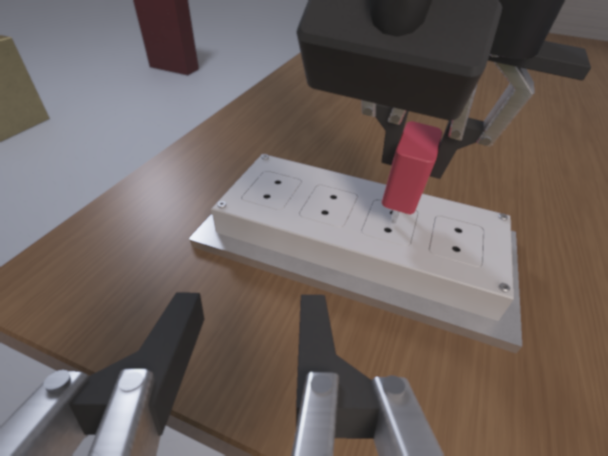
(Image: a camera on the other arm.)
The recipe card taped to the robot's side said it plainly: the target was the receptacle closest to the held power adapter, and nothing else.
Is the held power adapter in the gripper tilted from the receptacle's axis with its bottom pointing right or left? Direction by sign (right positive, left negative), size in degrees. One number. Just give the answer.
-3

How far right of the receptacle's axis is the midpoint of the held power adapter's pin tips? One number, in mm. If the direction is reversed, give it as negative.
2

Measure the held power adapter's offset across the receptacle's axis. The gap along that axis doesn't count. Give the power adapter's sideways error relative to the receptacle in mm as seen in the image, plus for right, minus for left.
+2 mm

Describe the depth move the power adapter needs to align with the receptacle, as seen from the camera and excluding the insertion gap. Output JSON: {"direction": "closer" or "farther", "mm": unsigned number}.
{"direction": "closer", "mm": 7}

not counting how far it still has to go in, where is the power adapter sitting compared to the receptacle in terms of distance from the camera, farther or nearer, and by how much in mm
farther, 7 mm

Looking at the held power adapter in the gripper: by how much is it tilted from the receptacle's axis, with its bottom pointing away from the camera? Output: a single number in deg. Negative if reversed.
5

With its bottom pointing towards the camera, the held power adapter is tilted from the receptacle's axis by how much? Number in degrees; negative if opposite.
-5
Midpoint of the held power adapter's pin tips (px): (395, 212)
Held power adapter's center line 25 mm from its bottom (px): (405, 185)
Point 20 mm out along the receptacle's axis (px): (396, 198)
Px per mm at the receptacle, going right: 1.5
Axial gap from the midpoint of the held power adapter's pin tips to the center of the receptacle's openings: 3 mm
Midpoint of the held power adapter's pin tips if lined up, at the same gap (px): (391, 218)
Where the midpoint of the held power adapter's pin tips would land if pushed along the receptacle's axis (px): (395, 216)
